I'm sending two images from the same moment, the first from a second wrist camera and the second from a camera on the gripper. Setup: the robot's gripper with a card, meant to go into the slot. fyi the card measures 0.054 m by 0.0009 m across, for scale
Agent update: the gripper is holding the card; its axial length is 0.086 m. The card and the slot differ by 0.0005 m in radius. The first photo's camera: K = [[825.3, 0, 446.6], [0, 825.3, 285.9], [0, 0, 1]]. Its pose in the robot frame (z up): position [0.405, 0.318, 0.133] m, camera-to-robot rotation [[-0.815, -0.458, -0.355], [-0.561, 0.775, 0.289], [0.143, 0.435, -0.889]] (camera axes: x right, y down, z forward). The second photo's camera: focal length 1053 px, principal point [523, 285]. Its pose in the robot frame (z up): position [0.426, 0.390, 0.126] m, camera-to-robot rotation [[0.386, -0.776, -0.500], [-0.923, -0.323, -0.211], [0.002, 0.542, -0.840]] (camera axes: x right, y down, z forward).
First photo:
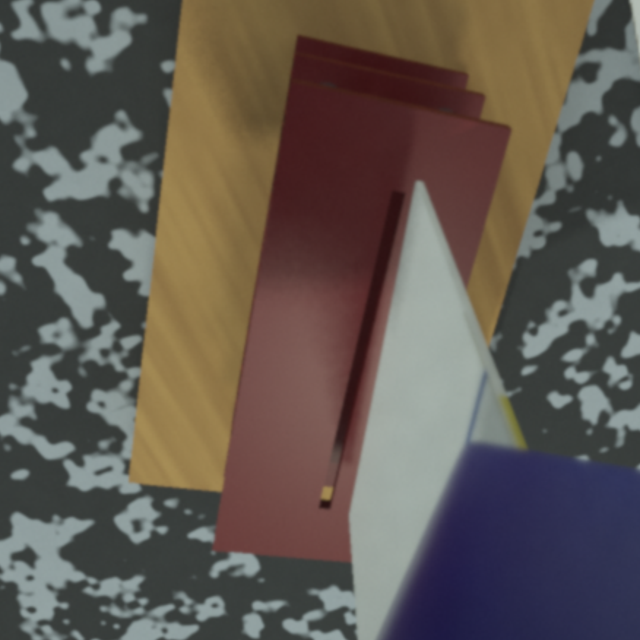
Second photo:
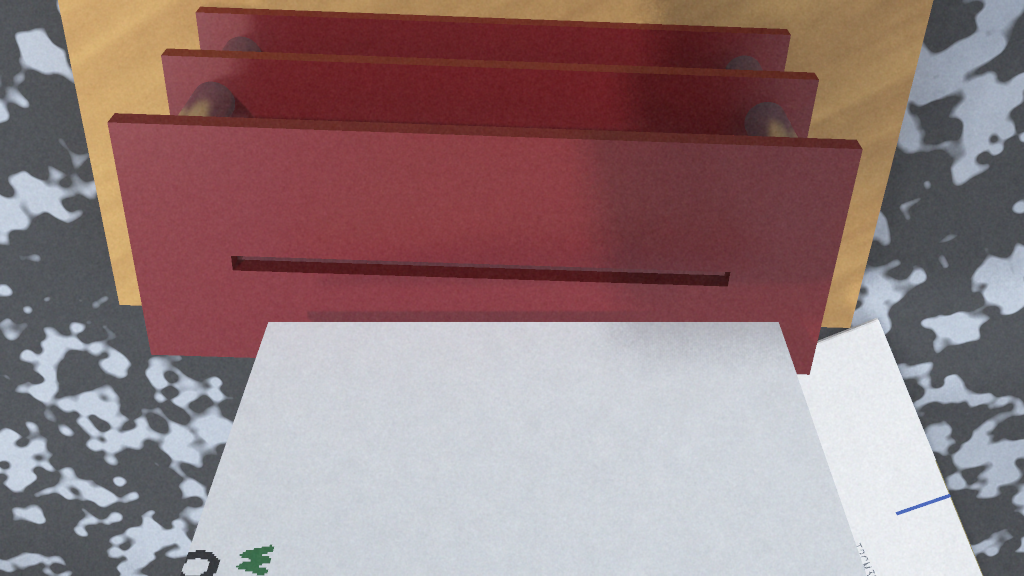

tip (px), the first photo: [382, 363]
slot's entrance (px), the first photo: [358, 364]
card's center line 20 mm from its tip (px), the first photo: [396, 452]
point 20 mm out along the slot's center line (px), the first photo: [365, 446]
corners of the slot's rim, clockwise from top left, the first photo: [391, 193], [404, 196], [330, 507], [319, 505]
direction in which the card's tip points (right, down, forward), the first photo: [-0.15, -0.44, 0.89]
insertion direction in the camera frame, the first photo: [-0.14, -0.44, 0.89]
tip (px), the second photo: [523, 324]
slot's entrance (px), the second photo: [481, 271]
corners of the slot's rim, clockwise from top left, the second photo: [235, 255], [726, 272], [723, 286], [237, 270]
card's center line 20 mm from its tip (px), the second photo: [523, 452]
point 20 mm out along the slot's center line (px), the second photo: [475, 383]
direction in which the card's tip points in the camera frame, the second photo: [0.00, -0.55, 0.83]
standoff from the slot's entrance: 6.9 mm
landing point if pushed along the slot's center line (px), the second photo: [523, 288]
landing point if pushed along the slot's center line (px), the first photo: [378, 339]
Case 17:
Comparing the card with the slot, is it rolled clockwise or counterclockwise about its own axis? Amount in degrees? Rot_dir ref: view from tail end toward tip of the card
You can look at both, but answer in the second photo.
counterclockwise, 2°
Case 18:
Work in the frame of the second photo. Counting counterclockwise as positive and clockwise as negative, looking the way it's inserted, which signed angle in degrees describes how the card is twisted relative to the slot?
2°
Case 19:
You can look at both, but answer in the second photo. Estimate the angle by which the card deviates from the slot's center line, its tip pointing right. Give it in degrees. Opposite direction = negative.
0
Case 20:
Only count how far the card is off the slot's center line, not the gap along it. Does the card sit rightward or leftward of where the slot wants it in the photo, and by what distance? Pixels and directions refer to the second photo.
Rightward, 4.7 mm
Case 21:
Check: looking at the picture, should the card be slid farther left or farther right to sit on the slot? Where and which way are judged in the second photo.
Farther left
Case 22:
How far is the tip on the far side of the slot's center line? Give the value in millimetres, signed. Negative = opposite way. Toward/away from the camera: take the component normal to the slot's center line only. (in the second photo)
+2.1
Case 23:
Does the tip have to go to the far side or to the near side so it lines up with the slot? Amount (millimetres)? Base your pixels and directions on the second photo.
near side, 2.1 mm
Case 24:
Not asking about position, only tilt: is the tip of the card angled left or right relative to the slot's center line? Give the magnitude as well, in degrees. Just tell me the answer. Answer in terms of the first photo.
left, 1°
